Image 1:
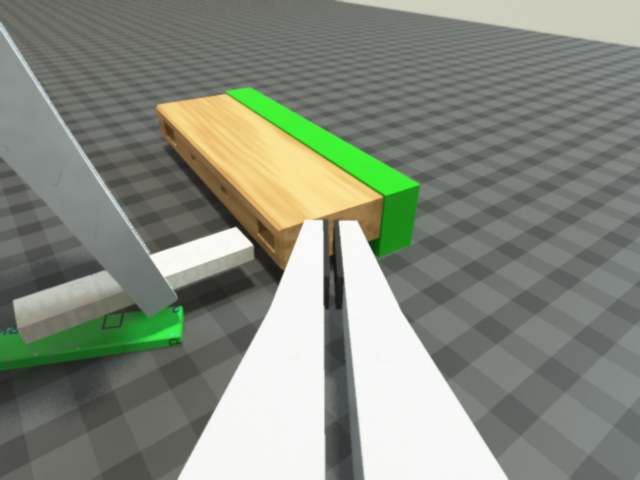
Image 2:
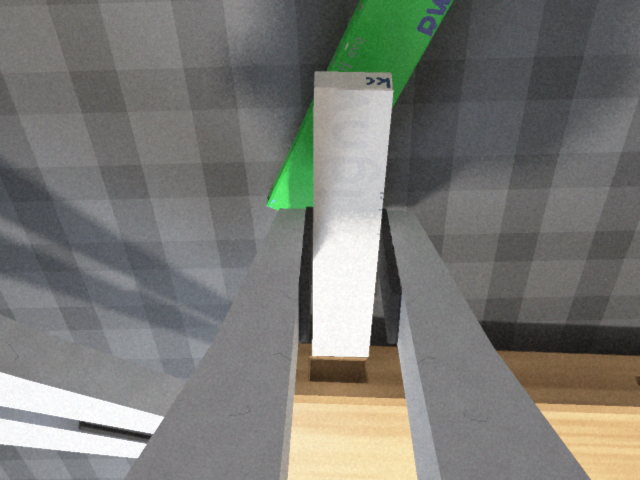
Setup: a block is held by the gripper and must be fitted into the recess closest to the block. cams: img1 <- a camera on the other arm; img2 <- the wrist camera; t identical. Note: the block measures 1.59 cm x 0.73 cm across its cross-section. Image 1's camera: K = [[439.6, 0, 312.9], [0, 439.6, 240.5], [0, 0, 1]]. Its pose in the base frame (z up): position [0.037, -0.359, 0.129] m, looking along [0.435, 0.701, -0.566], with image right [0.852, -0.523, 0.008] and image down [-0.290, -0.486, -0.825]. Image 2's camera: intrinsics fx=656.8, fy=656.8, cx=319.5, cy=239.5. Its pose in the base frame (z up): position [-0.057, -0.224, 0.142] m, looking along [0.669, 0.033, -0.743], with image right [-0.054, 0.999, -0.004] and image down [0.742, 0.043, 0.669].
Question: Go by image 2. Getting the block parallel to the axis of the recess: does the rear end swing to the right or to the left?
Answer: right
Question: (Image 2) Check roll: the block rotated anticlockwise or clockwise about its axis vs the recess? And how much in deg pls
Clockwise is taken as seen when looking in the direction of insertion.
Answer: clockwise, 1 deg
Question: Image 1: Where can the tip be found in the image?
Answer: x=245, y=242
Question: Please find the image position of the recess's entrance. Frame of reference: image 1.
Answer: x=264, y=234
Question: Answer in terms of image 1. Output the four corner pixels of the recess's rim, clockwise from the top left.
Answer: x=256, y=218, x=273, y=236, x=274, y=251, x=257, y=233
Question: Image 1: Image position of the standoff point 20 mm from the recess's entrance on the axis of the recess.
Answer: x=222, y=248
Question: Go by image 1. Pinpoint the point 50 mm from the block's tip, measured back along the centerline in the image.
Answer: x=126, y=284
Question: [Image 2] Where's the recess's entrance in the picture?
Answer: x=338, y=369
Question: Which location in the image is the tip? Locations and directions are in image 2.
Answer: x=340, y=346
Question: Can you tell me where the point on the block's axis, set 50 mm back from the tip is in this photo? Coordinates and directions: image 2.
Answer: x=346, y=214
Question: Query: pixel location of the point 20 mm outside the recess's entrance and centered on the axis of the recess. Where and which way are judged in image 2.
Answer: x=343, y=326
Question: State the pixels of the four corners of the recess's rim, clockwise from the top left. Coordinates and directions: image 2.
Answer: x=310, y=357, x=365, y=359, x=366, y=381, x=310, y=379
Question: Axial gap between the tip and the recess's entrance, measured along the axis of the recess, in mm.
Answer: 9 mm
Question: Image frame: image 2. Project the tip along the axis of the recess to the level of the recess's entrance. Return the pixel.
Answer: x=338, y=366
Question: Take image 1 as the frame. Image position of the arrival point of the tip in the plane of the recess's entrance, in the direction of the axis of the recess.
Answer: x=265, y=236
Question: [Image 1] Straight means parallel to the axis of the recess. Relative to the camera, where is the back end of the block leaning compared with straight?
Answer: Toward the camera
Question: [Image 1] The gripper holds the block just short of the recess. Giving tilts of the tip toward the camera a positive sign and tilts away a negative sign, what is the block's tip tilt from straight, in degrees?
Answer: -2°
